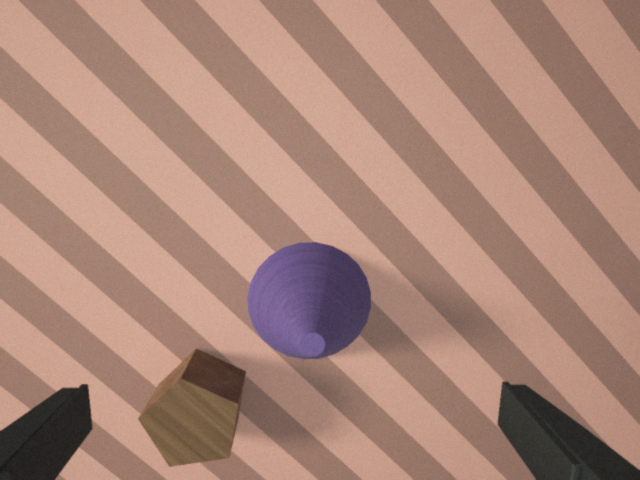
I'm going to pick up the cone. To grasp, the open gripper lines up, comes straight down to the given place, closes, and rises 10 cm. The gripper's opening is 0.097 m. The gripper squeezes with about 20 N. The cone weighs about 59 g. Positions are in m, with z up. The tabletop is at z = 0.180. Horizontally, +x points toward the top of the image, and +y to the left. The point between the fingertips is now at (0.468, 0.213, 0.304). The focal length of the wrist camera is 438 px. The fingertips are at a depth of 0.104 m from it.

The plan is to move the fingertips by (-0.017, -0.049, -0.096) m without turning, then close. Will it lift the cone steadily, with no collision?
No

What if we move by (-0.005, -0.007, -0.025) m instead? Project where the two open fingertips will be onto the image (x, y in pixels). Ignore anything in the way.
(158, 370) and (484, 368)

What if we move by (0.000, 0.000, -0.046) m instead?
(155, 326) and (439, 326)

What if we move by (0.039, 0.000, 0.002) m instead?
(67, 243) and (517, 247)

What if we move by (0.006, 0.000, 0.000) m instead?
(88, 382) and (501, 380)
